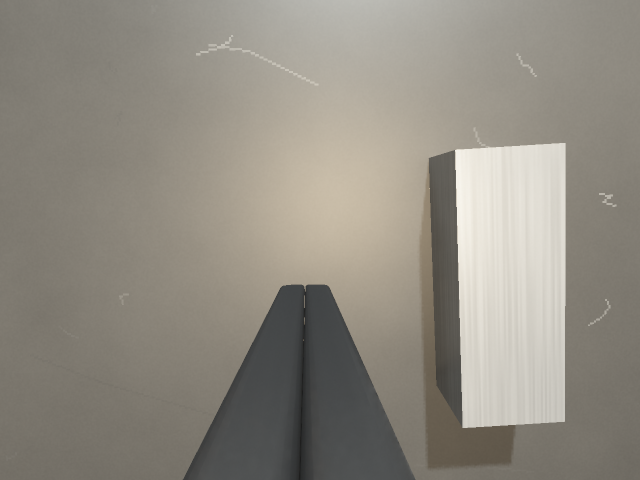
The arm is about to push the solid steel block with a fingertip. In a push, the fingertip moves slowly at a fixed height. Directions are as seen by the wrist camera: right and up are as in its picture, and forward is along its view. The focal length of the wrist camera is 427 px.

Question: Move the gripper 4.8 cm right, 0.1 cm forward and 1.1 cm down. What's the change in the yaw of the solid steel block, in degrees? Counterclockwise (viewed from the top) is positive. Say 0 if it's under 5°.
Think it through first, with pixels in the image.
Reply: The push goes from (305, 289) to (479, 328).
In the image, it goes mostly right.
The center of mass is at (492, 280).
The push's line passes below the center of mass.
Pushing right, below the center of mass, turns it counterclockwise.
Answer: 27
